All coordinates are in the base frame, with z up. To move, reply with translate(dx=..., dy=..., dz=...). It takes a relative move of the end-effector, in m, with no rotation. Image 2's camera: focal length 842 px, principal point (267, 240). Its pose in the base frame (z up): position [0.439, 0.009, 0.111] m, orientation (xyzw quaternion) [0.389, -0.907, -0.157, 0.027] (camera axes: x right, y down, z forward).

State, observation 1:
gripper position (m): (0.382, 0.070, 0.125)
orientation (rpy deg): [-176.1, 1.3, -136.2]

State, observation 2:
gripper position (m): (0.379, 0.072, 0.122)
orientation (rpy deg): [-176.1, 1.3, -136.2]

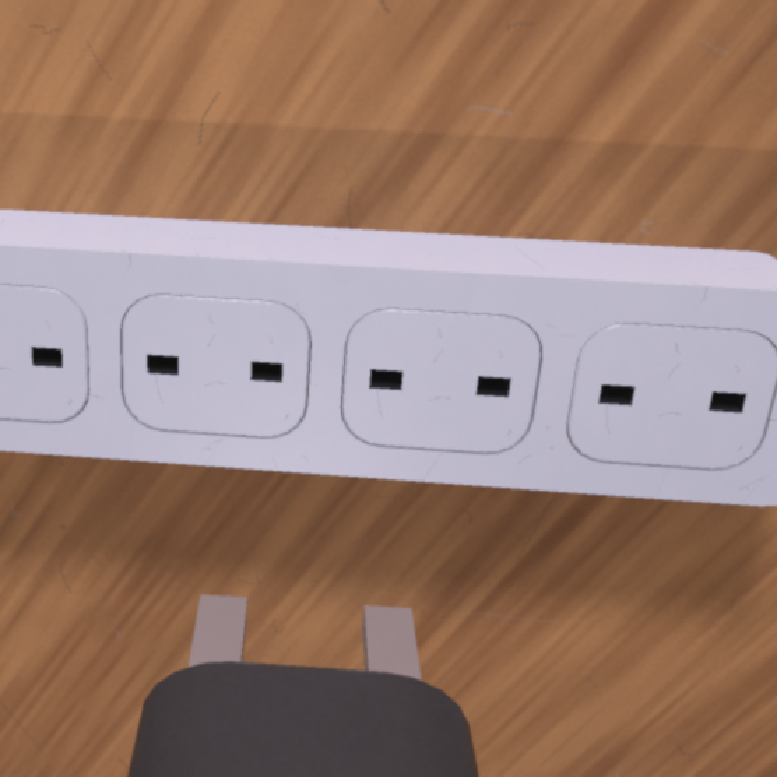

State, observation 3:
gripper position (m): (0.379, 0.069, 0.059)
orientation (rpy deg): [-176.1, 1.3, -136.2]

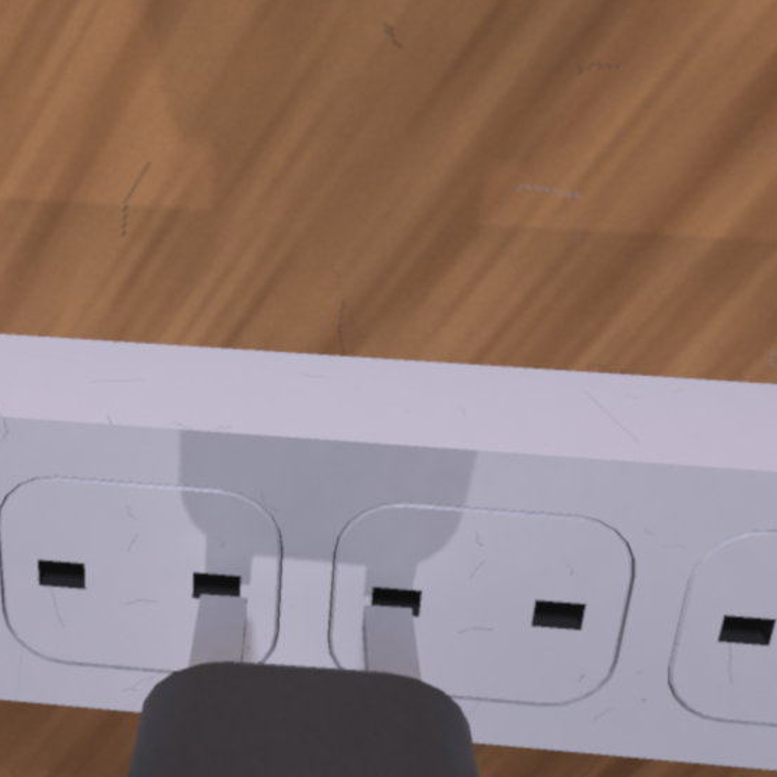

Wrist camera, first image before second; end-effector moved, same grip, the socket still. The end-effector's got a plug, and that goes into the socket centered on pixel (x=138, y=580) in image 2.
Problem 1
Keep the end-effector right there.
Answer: translate(dx=0.000, dy=0.000, dz=0.000)
